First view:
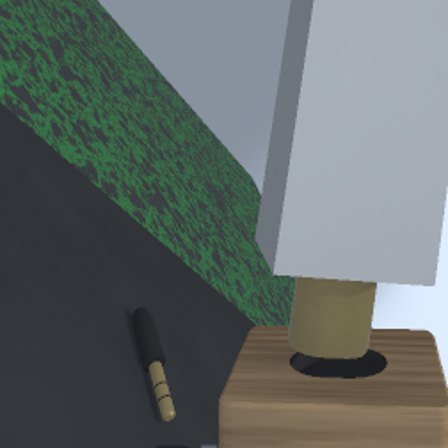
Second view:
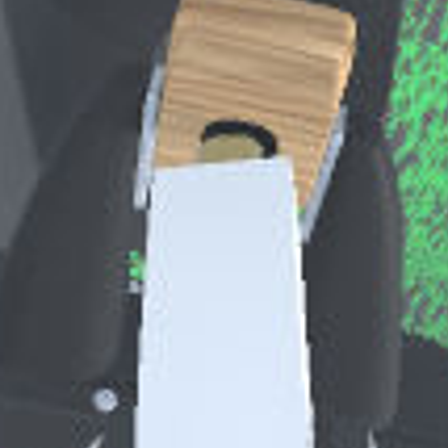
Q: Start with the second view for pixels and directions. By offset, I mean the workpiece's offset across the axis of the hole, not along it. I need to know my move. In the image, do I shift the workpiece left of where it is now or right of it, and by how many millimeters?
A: Right of it, 1.4 mm
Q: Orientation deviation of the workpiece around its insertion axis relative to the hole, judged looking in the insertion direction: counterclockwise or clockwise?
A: counterclockwise
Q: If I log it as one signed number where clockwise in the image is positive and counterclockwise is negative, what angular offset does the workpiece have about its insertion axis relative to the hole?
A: -17°
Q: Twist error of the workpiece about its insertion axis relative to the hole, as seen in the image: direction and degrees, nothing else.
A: counterclockwise 17°
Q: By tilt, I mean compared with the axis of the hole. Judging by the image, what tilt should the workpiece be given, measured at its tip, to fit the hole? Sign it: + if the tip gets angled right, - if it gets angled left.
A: 8°
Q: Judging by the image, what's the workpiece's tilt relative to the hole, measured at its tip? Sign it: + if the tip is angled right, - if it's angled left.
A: -8°
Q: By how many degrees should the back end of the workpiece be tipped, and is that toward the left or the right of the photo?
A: 8°, toward the left.
